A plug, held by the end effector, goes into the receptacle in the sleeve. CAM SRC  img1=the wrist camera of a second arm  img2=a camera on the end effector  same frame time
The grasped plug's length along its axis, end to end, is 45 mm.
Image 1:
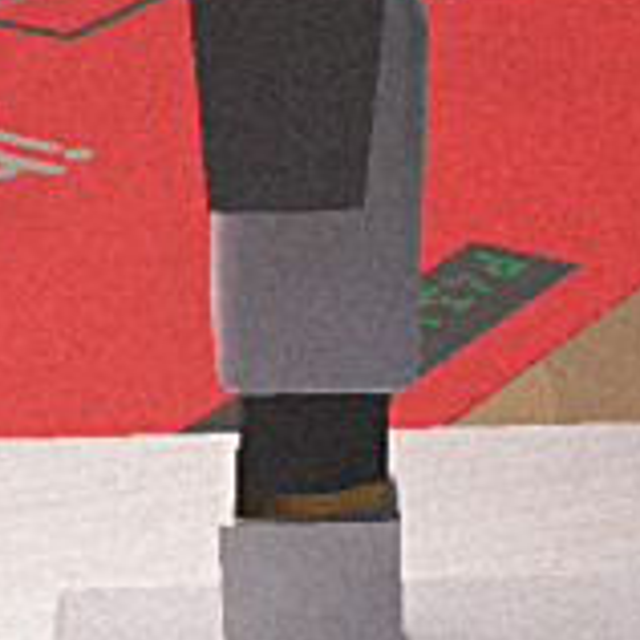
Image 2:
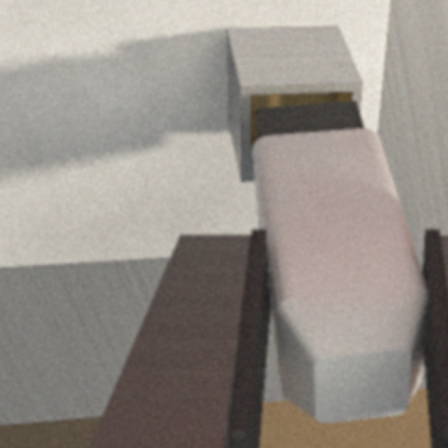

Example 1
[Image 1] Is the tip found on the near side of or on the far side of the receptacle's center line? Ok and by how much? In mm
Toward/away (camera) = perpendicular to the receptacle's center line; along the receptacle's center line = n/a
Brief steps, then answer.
Image 1: tip at [311, 456], receptacle at [309, 478]
Image 2: tip at [307, 141], receptacle at [300, 133]
Let g be the gap along the axis, d the offset away from image 1's camera, and s the offset to the right in image 1
s ≈ 0.3 mm
In image 1 it looks 1.8 mm out along the axis: 0.89 g + 0.45 d = 1.8
In image 2 it looks 0.5 mm across the axis (right is positive): 0.96 d - 0.28 s = 0.5
Solving: g = 1.7 mm, d = 0.6 mm
Answer: far side, 0.6 mm
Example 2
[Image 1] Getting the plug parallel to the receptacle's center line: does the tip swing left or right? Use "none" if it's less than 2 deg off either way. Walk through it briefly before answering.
Tip at [311, 456]
20 mm back along its center line: [314, 232]
If it were straight, that would be at [302, 228]
The difference has a component of 11.7 px right
At about 12.7 px/mm, that's 11.7 / 12.7 = 0.9 mm
Its tail end leans asin(0.9 / 20) = 3° that way, so its tip points left
Answer: right
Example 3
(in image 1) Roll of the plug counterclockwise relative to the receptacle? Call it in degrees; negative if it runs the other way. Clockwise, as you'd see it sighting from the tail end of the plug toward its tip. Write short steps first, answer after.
Across its tip, its midline runs from [240, 457] to [382, 454]
Matched to the receptacle, that would run from [240, 455] to [382, 457]
So it's rolled about 4° counterclockwise
Answer: 4
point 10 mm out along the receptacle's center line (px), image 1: [304, 367]
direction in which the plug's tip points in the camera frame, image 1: [-0.05, 0.84, 0.54]
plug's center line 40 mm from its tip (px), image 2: [354, 349]
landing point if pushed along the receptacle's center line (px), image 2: [305, 135]
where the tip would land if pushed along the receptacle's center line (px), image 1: [312, 474]
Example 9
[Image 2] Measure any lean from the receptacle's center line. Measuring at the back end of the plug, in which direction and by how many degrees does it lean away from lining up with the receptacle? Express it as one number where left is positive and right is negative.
+3°
